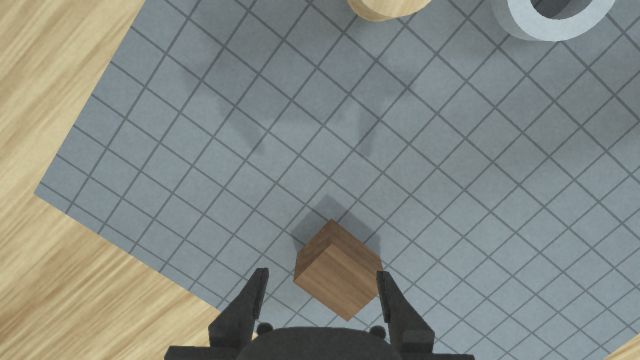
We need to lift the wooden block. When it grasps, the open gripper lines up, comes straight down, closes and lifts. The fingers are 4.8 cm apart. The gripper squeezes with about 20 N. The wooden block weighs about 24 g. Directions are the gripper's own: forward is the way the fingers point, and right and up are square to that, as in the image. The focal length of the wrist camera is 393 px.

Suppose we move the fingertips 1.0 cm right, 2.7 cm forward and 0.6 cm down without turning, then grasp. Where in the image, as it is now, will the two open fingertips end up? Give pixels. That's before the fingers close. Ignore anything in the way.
(296, 251) and (388, 254)

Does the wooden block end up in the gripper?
No.
